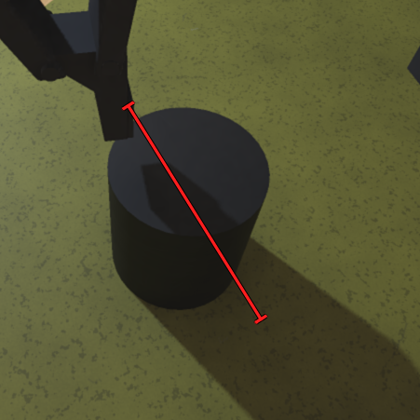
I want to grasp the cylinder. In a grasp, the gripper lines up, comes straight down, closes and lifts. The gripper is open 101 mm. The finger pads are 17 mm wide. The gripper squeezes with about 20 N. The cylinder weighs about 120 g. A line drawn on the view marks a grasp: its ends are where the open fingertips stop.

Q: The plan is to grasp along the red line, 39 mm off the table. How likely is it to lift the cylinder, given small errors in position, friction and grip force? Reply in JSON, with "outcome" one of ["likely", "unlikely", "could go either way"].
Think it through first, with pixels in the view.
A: Open fingertips: (128, 105) and (260, 319)
Way in: clear.
The fingers overlap it by 19 mm from their tips.
Width at the pads: 53 mm
Once gripped, the pads press on it head-on.
Weight: about 120 g
Center of mass: (180, 211), 1 mm horizontally from the middle of where it's gripped
The pads can hold that.
Answer: {"outcome": "likely"}
